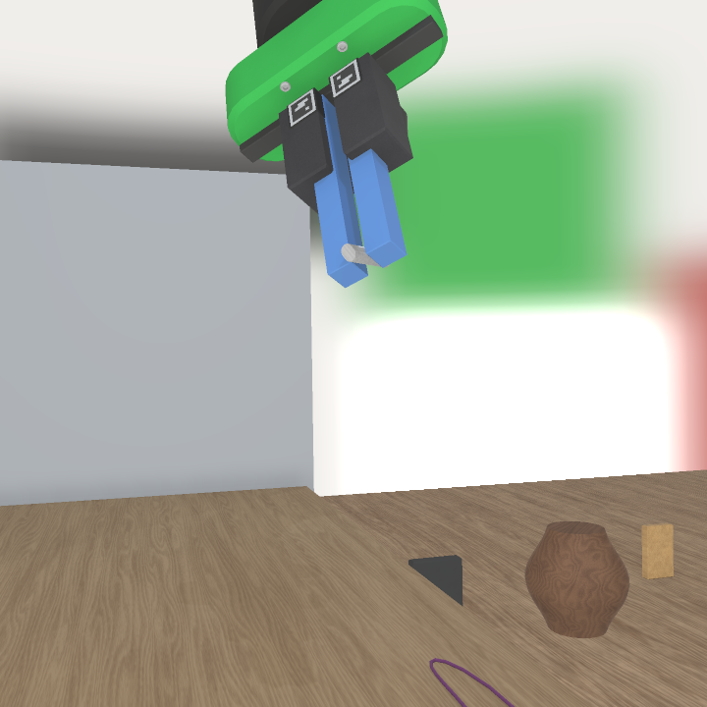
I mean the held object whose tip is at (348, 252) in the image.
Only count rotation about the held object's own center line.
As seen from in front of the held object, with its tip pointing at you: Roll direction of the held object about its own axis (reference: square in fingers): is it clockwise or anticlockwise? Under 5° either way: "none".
anticlockwise
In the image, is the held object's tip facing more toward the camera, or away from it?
toward
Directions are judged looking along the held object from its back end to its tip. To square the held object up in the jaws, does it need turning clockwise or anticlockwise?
anticlockwise
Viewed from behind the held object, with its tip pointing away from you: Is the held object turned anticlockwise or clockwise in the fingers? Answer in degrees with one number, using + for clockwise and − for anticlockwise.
+18
